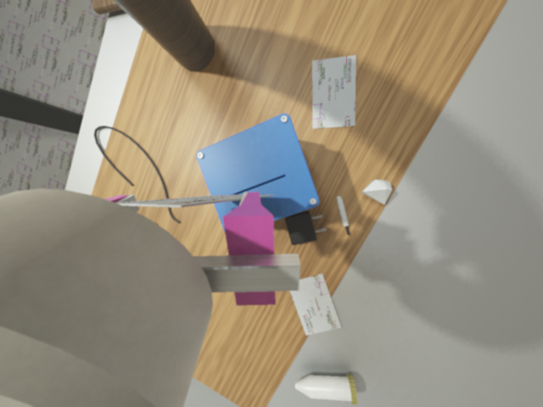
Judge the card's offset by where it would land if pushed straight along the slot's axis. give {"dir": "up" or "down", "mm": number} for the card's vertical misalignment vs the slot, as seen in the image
{"dir": "down", "mm": 8}
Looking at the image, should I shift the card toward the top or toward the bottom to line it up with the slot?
Shift it toward the top of the image.
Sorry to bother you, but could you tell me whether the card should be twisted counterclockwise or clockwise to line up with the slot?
Counterclockwise
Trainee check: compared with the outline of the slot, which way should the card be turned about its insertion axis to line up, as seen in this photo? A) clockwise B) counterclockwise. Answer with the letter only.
B
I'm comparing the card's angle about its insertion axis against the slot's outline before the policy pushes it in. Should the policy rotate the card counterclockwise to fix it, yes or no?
Yes.
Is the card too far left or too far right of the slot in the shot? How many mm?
Left, 7 mm
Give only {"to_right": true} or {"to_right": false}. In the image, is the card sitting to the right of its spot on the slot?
{"to_right": false}
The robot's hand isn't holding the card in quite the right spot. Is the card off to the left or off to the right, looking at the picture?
It's off to the left.
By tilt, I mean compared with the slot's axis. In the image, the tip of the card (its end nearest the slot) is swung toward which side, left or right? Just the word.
right
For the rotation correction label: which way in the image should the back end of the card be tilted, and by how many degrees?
Right, 16°
